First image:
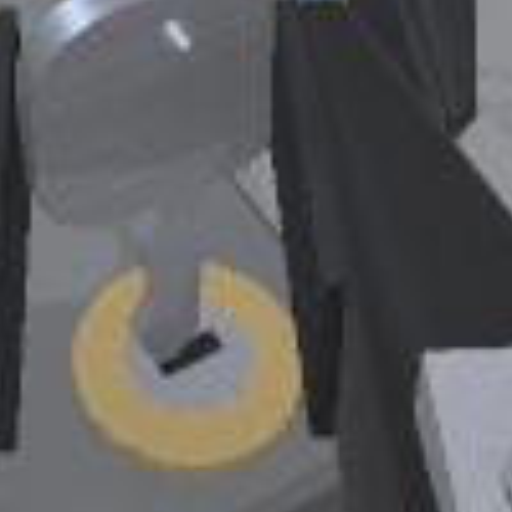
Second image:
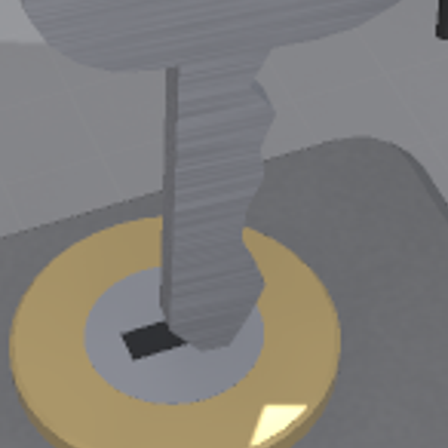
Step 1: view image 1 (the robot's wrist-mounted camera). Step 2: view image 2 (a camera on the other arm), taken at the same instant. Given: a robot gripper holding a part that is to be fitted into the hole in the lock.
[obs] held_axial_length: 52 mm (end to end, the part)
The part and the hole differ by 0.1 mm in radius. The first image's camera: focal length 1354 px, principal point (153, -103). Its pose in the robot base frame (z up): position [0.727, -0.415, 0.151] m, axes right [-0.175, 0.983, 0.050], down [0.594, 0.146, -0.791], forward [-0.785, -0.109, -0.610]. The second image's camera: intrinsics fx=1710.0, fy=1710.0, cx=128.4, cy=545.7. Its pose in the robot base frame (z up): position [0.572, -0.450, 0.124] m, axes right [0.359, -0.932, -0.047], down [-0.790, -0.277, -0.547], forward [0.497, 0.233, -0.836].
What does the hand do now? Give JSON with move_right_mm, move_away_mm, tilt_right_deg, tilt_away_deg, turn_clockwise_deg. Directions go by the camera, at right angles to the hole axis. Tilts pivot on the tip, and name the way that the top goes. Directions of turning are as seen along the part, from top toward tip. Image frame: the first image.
{"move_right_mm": 2.6, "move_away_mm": 0.2, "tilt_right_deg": 2, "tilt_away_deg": 2, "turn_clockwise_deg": -3}

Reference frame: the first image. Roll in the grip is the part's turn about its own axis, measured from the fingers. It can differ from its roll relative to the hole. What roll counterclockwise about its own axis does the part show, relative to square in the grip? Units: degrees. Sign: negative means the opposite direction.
25

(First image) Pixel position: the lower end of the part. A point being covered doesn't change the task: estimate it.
(162, 350)

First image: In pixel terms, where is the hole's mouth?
(188, 352)

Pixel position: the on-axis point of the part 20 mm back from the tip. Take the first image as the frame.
(164, 228)

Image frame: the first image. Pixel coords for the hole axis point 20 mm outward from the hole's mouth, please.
(202, 226)

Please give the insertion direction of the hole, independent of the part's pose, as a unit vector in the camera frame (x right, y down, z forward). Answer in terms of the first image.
[-0.05, 0.79, 0.61]

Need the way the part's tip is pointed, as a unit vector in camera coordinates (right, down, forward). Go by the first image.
[0.00, 0.77, 0.63]

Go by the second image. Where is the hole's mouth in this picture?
(173, 333)

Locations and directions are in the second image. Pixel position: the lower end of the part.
(210, 336)

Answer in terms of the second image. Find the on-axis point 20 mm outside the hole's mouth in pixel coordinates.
(165, 121)

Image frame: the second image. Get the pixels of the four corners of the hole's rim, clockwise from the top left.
(120, 334), (213, 305), (227, 332), (133, 361)

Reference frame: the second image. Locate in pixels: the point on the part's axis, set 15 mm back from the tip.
(220, 179)

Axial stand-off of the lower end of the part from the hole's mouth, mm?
0 mm

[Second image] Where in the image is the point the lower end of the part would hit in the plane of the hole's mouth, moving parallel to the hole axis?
(210, 338)

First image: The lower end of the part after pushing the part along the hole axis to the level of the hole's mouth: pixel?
(162, 351)

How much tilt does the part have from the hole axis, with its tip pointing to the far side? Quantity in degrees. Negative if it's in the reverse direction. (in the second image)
-1

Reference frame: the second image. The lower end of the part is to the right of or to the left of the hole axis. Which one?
right

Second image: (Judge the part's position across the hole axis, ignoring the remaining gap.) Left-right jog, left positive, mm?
3 mm
